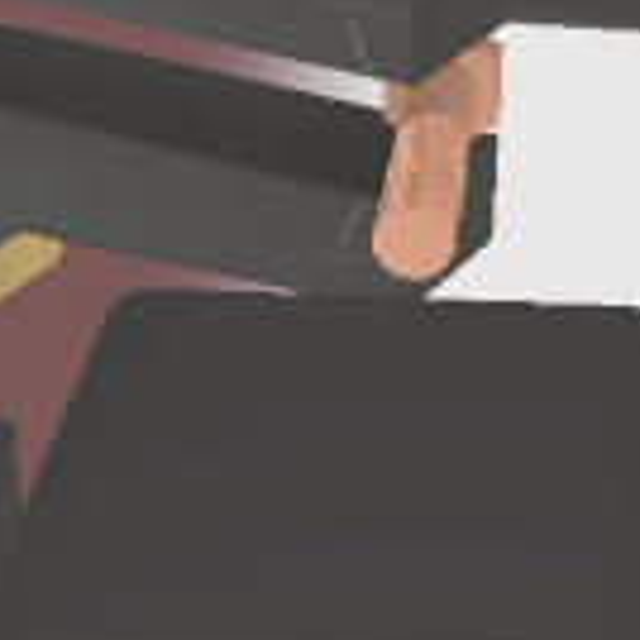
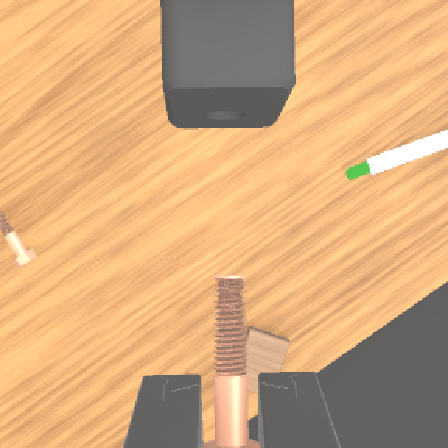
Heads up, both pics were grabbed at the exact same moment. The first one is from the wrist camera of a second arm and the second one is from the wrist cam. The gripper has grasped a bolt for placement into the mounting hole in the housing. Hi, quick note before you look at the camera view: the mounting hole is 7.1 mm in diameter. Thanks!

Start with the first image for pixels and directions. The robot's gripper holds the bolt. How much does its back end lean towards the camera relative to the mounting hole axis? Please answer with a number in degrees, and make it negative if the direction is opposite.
1
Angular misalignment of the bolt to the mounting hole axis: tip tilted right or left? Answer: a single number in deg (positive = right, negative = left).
0
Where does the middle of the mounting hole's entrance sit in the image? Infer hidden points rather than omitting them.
(461, 446)
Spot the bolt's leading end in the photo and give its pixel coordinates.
(414, 244)
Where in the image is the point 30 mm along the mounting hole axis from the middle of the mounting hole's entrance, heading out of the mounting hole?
(486, 238)
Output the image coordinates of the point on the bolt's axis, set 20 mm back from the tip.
(434, 134)
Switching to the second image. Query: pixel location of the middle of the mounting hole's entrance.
(226, 115)
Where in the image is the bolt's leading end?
(229, 275)
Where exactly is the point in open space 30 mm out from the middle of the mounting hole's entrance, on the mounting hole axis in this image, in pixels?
(229, 285)
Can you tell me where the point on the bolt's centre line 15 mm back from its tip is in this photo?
(230, 363)
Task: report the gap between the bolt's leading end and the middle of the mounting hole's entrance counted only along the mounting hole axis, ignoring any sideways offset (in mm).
28
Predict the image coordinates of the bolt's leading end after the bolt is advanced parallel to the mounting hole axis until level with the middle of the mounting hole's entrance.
(226, 109)
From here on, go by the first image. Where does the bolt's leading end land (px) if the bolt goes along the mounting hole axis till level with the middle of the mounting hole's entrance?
(378, 440)
